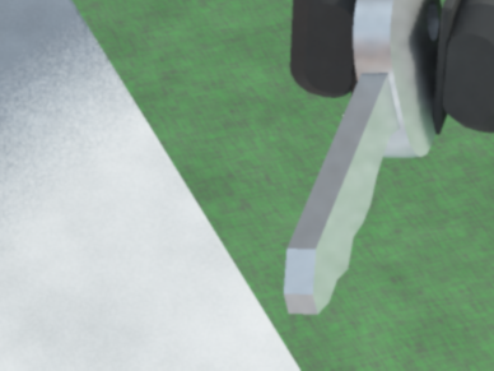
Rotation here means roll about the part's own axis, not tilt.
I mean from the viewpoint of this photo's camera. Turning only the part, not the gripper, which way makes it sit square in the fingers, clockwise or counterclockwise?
Clockwise
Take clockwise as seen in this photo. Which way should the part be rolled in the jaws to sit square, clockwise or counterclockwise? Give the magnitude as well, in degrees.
Clockwise, 15°
